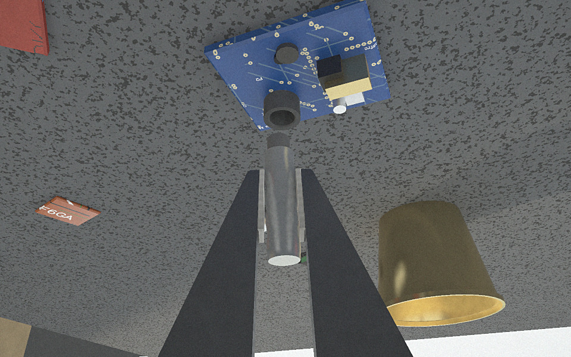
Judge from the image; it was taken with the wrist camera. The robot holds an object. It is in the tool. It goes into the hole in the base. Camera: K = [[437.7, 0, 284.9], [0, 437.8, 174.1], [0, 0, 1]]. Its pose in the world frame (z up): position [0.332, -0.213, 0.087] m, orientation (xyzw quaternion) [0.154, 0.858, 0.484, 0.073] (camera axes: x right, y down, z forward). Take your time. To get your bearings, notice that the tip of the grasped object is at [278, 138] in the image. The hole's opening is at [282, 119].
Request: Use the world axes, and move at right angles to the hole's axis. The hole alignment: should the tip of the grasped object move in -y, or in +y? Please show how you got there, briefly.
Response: Move right ≈ 1.2 mm, along [-0.94, 0.33, 0.00]
Move away from the camera ≈ -1.8 mm, along [0.33, 0.94, 0.00]
y: 1.2 × 0.33 + -1.8 × 0.94 = -1.3 mm
=> -y
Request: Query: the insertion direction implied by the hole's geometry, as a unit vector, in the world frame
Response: [0.00, 0.00, -1.00]
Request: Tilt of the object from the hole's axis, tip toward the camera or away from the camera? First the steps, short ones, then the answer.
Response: If it were straight, the object would be seen about 54° from end-on
It's seen about 56° from end-on
Its rear end leans 56 - 54 = 2° away from the camera, so its tip points toward the camera
=> Toward
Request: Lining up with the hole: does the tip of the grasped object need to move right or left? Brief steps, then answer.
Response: Tip at [278, 138], hole at [282, 119]
Gap along the axis ≈ 5.5 mm
Pushed straight in, it lands at [277, 123]
Its miss has a component of 4.3 px left
Scale that way ≈ 3.56 px/mm
Offset = 4.3 / 3.56 = 1.2 mm
=> Right
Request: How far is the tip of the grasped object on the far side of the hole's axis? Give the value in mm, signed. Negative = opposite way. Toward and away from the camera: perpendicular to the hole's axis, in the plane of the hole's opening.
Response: 1.8
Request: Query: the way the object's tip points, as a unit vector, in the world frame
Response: [0.01, -0.04, -1.00]
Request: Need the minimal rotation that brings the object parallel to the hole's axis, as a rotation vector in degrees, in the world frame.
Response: [2, 1, 0]
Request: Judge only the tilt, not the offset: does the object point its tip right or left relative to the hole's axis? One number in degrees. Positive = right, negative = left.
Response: -1
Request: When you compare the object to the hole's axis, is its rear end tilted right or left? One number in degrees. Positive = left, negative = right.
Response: -1
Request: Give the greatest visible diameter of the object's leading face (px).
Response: 22 px
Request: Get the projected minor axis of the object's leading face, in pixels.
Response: 13 px
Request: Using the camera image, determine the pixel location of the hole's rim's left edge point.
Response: [269, 119]
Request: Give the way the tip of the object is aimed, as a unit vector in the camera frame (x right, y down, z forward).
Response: [-0.05, -0.87, 0.49]
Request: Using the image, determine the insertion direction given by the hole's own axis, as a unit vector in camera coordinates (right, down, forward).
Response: [-0.02, -0.85, 0.52]
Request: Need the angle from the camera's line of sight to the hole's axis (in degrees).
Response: 51°
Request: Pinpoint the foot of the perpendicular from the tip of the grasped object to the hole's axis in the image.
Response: [282, 134]
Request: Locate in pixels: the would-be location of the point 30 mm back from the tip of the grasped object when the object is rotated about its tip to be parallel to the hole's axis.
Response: [280, 240]
